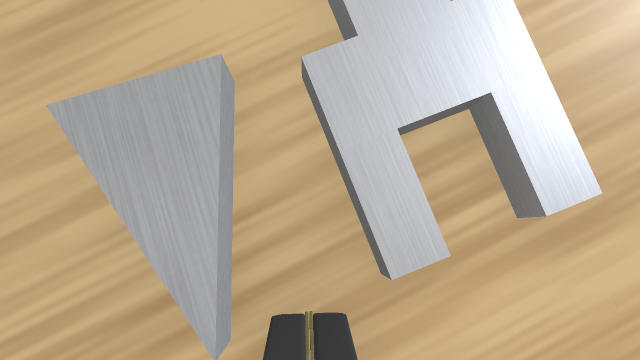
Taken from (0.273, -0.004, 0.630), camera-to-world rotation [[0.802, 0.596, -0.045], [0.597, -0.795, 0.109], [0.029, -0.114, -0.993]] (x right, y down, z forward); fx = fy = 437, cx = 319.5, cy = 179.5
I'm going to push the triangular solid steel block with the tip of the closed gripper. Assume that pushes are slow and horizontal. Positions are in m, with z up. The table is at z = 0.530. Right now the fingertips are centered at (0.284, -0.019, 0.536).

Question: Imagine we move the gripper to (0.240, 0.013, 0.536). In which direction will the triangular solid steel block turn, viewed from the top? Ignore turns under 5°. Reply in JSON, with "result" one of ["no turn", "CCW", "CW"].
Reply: {"result": "CCW"}

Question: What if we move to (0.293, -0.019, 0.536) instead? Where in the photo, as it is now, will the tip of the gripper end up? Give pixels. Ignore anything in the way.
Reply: (341, 347)

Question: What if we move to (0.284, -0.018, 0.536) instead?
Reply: (313, 316)
